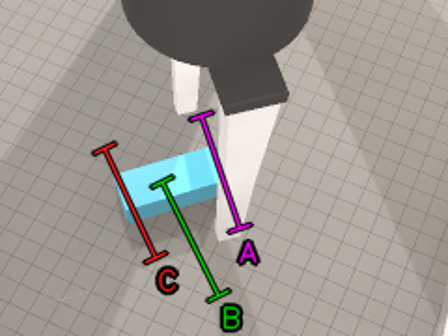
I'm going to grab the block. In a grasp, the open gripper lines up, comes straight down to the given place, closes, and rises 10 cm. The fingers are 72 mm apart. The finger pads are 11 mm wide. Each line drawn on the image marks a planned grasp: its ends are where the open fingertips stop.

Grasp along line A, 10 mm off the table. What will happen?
It's held firmly, and lifts cleanly.
